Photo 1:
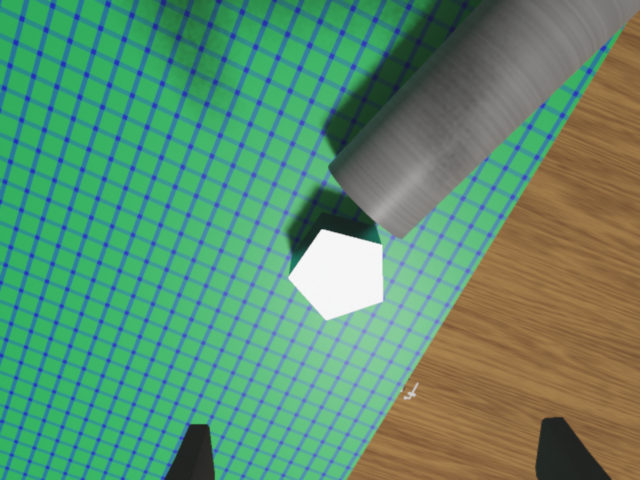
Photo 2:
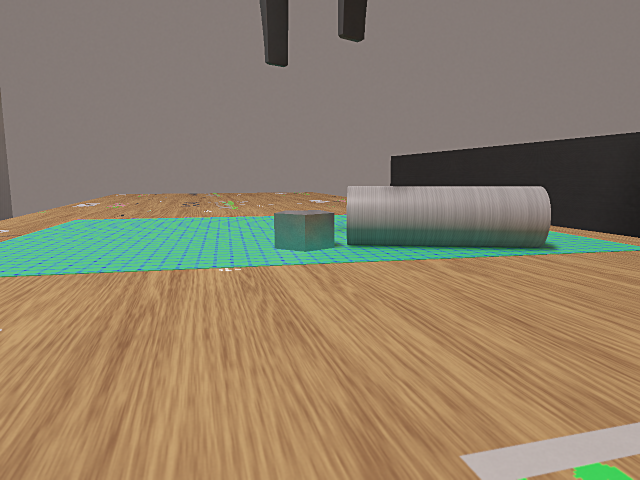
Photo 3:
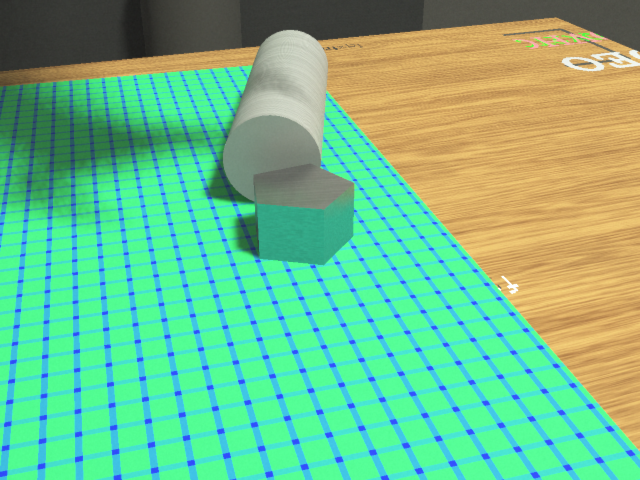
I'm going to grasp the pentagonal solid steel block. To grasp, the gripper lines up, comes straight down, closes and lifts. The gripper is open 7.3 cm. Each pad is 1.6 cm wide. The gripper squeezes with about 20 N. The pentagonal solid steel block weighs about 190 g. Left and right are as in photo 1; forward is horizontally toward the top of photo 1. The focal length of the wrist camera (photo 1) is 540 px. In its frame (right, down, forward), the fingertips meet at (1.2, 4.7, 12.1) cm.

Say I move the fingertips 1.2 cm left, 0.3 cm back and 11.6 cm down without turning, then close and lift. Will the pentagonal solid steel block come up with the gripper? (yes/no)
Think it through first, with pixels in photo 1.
Open fingertips: (236, 264) and (407, 260)
Their height above the table: 0.8 cm
Way in: clear.
The fingers overlap it by 1.6 cm from their tips.
Width at the pads: 3.7 cm
Once gripped, the pads press on it head-on.
Weight: about 190 g
Center of mass: (339, 264), 0.2 cm horizontally from the middle of where it's gripped
The pads can hold that.
Answer: yes

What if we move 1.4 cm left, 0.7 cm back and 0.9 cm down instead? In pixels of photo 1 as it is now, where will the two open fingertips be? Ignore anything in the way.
(163, 448) and (463, 443)

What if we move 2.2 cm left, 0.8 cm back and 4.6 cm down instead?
(170, 366) and (406, 362)

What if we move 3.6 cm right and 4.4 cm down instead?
(358, 347) and (601, 342)

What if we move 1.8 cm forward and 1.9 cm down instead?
(221, 337) and (519, 331)
